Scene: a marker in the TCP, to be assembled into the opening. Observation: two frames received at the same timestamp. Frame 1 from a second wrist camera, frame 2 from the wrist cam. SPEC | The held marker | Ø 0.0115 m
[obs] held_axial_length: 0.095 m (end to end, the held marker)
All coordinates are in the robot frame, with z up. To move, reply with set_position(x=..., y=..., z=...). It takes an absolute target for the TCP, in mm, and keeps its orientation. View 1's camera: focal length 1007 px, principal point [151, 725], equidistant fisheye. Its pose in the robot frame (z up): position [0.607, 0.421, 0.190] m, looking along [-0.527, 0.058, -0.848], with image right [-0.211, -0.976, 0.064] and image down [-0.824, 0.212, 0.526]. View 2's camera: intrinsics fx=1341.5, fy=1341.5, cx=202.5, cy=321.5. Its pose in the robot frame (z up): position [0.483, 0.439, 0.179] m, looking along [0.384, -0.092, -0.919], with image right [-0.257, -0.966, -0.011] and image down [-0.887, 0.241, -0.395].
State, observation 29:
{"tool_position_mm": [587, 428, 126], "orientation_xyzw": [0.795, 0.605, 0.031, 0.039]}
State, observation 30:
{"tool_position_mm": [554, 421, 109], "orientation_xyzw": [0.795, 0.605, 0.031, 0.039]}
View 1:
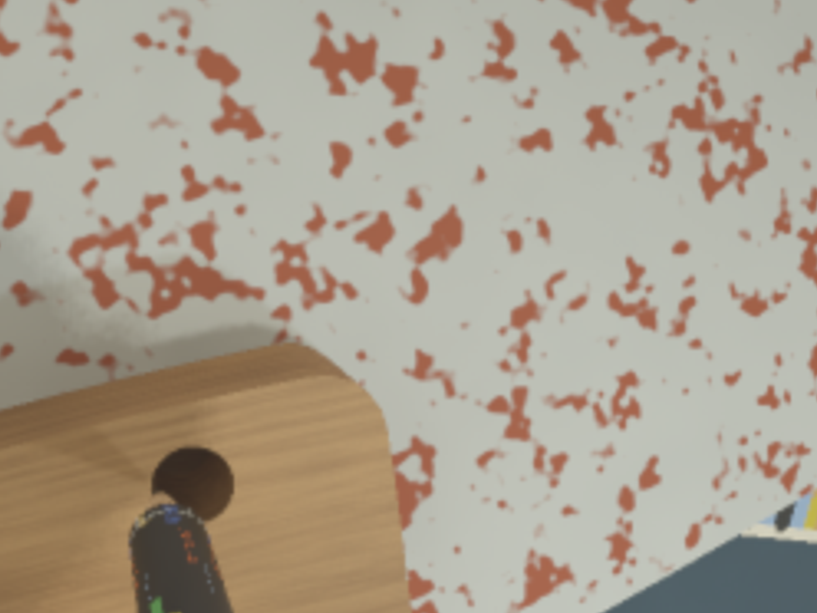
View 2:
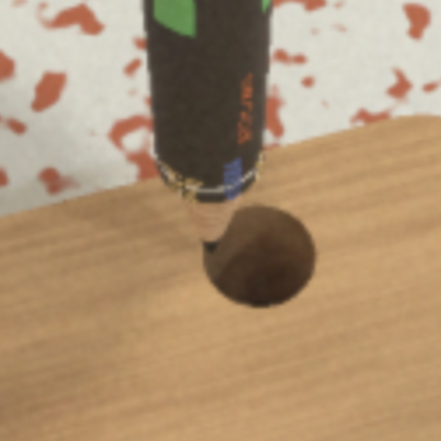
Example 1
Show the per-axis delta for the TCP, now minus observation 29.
[-33, -7, -17]

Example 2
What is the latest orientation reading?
[0.795, 0.605, 0.031, 0.039]

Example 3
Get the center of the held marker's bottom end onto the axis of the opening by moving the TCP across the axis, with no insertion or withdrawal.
set_position(x=553, y=415, z=109)
